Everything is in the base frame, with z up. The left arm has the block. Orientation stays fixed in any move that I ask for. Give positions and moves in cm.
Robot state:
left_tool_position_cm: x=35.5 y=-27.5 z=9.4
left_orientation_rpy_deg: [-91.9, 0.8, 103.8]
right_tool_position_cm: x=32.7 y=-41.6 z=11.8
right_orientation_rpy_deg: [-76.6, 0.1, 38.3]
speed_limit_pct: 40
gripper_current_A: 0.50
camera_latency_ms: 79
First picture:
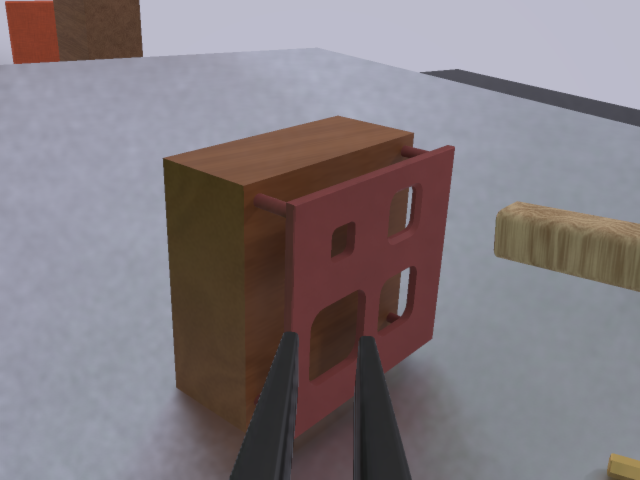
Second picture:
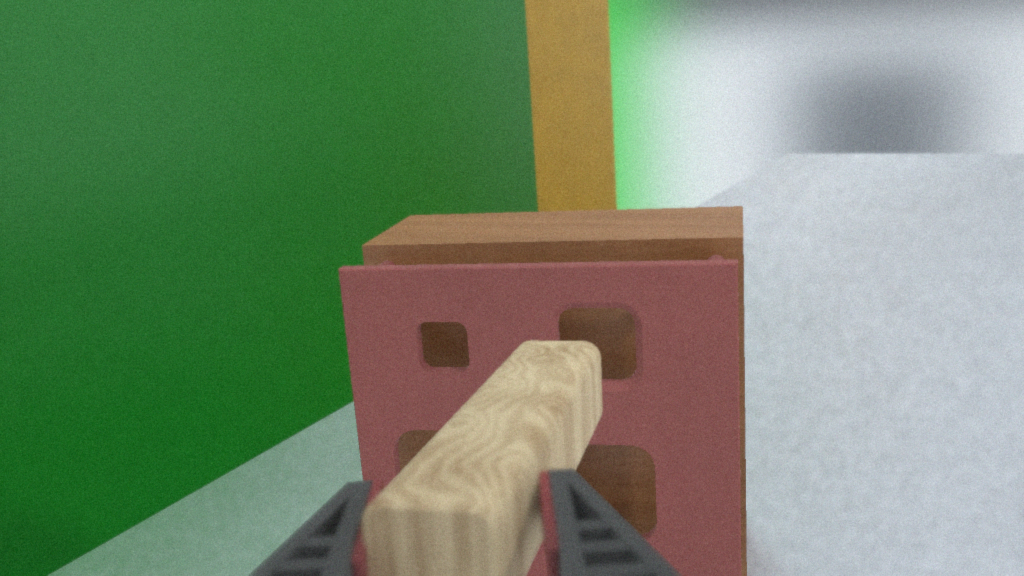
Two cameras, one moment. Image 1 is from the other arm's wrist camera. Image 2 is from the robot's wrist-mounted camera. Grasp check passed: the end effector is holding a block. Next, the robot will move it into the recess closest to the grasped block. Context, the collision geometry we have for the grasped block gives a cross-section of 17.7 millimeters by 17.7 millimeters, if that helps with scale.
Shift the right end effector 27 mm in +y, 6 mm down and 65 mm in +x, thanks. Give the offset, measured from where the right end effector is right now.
x=6.5 y=2.7 z=-0.6
